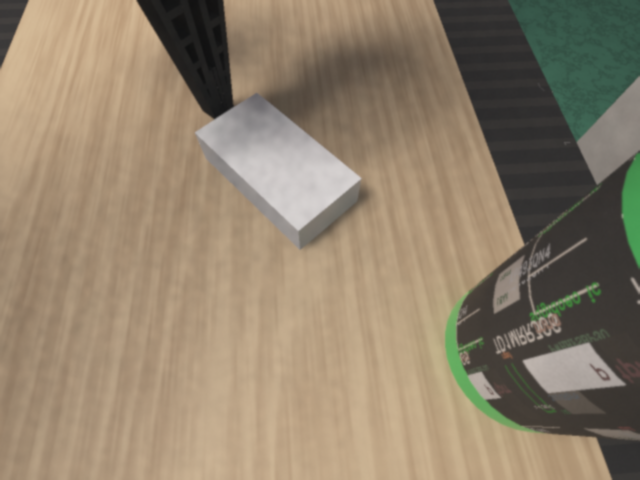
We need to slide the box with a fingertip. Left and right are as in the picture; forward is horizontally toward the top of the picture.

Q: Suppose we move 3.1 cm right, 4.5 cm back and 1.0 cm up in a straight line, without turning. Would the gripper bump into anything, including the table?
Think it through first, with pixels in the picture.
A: Path of the gripper's tip: (218, 109) to (263, 160)
Height above the table: 0.5 cm to 1.5 cm
After 1.3 cm, a finger hits the box at (218, 117).
Answer: Yes
